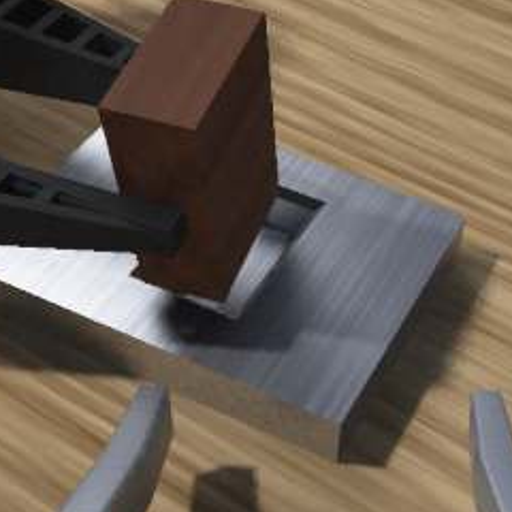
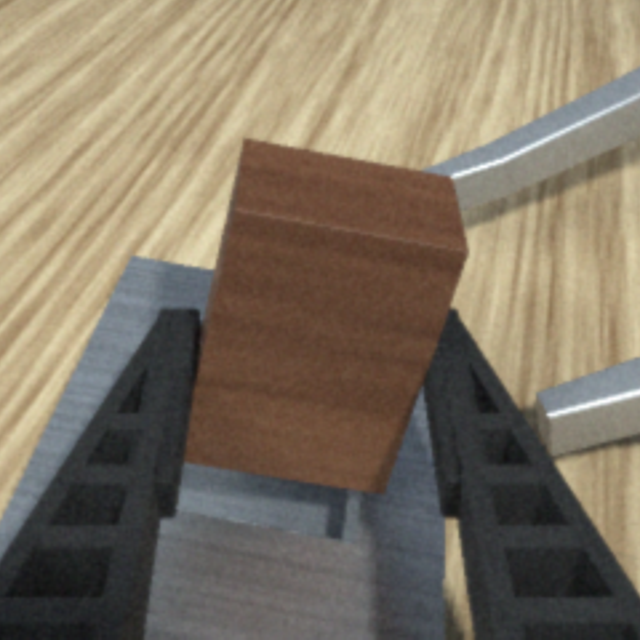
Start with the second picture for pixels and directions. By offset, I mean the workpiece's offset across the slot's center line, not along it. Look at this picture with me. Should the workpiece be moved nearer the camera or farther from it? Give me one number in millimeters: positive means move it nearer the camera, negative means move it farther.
-0.9 mm

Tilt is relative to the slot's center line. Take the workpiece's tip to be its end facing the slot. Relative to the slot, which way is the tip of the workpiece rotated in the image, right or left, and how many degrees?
Left, 6.3 degrees

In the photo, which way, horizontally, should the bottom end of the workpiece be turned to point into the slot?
Right

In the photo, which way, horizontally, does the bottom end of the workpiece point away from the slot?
Left

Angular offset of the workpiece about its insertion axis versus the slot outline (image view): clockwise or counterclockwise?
counterclockwise

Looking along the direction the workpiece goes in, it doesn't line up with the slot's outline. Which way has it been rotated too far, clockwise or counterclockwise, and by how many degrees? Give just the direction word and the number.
counterclockwise 8.0

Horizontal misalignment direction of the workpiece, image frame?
right

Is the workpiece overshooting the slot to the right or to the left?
right
